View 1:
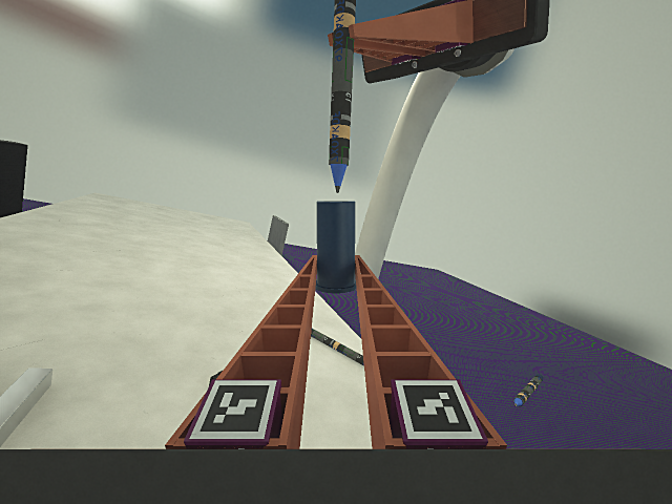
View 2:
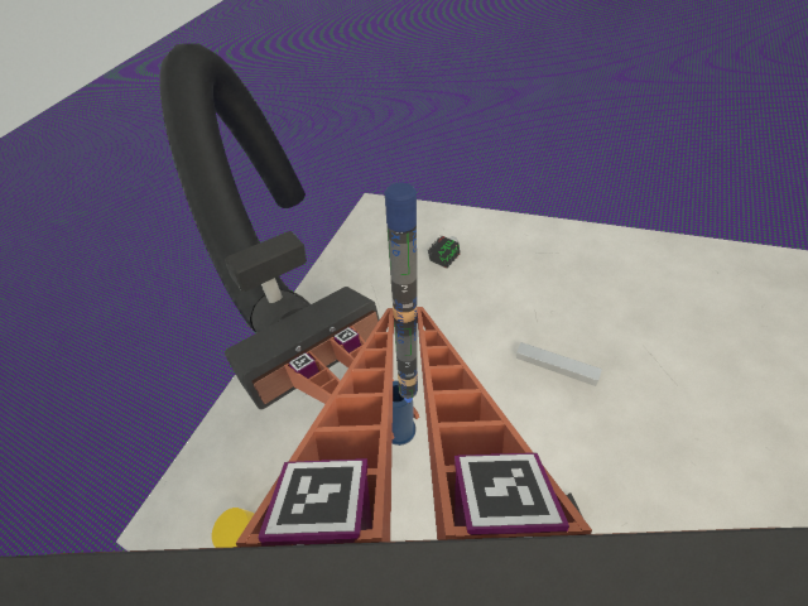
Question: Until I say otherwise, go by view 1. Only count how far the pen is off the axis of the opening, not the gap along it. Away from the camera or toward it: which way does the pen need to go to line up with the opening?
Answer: toward
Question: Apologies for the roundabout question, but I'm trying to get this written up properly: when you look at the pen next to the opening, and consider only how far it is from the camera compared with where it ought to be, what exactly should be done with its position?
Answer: Move it closer to the camera
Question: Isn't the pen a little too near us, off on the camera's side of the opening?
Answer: No
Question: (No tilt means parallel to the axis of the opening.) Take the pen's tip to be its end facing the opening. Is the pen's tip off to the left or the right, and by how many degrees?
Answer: The left, 2°
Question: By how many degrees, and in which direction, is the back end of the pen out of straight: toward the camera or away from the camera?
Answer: 3°, away from the camera
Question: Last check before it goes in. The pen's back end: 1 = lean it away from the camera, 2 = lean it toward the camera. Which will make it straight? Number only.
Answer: 2
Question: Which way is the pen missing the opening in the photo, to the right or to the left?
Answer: It's missing it to the right.
